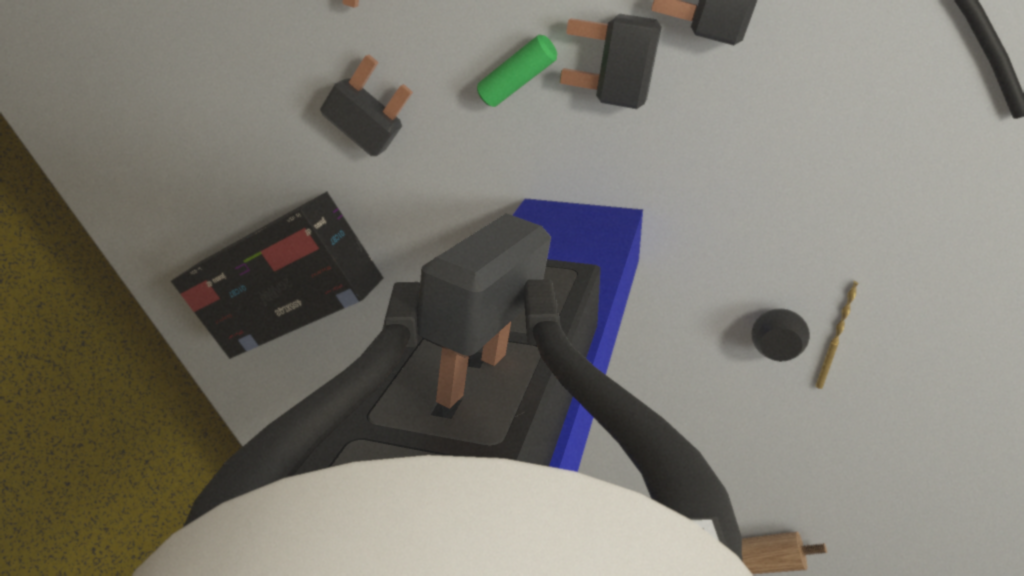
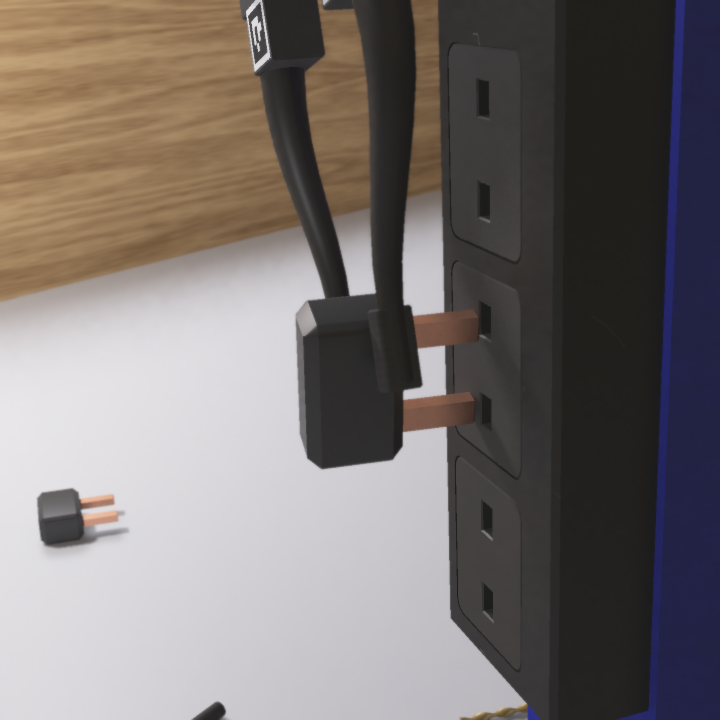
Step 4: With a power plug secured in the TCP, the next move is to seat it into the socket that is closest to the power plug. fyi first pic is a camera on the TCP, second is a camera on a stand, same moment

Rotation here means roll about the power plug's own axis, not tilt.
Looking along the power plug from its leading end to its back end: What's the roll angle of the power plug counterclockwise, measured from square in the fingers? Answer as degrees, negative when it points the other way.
29.8
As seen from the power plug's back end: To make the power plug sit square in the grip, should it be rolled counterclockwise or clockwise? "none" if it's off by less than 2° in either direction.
Counterclockwise
